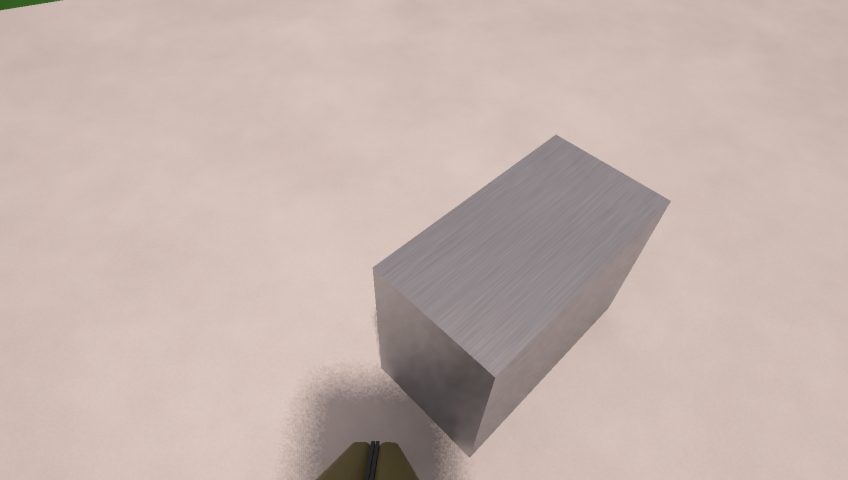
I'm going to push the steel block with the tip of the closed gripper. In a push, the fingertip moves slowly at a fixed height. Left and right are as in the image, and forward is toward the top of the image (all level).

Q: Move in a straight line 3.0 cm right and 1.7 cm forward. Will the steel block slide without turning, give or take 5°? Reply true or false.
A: false

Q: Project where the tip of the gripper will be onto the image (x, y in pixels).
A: (476, 407)

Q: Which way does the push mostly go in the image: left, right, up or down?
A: right
